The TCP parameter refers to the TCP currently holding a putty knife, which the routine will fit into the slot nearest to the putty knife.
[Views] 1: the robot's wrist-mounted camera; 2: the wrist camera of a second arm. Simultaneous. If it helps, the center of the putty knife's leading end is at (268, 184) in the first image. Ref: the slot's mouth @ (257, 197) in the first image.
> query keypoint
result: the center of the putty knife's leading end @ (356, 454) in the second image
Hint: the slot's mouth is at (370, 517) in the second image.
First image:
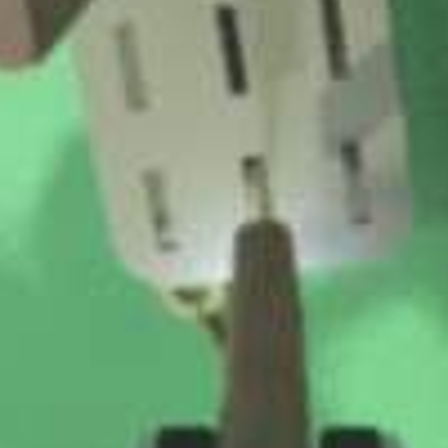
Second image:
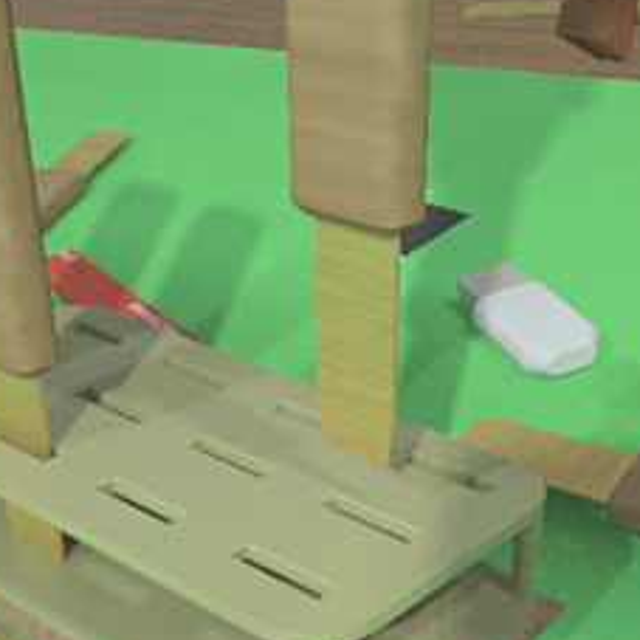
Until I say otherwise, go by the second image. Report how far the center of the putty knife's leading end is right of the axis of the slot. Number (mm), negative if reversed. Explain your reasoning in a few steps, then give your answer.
Leading end at (356, 454), slot at (370, 517)
Gap along the axis ≈ 9.1 mm
Pushed straight in, it lands at (356, 498)
Its miss has a component of 14.3 px left
Scale that way ≈ 5.47 px/mm
Offset = 14.3 / 5.47 = 2.6 mm
Answer: -2.6
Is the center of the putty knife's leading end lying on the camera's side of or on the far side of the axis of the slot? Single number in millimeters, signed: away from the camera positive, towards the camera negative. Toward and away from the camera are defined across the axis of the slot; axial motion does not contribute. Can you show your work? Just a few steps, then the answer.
The second image: leading end at (356, 454), slot at (370, 517)
The first image: leading end at (268, 184), slot at (257, 197)
Let g be the gap along the axis, d the offset away from the second image's camera, and s the offset to the right in the second image
s ≈ -2.6 mm
In the second image it looks 11.4 mm out along the axis: 0.86 g + 0.51 d = 11.4
In the first image it looks -2.9 mm out along the axis: 0.4 g - 0.71 d + 0.58 s = -2.9
Solving: g = 9.1 mm, d = 7.1 mm
Answer: 7.1
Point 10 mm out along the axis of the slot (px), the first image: (257, 215)
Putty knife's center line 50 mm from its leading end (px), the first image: (269, 292)
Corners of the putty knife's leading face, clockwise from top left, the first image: (262, 152), (265, 152), (274, 215), (272, 216)
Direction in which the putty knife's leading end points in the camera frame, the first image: [0.00, -0.25, 0.97]
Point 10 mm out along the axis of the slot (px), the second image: (370, 468)
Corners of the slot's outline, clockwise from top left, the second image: (319, 503), (335, 494), (423, 532), (407, 542)
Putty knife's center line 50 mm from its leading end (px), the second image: (357, 174)
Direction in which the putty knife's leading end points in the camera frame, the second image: [-0.03, 0.85, 0.53]
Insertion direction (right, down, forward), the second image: [-0.03, 0.85, 0.53]
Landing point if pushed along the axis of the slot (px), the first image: (268, 169)
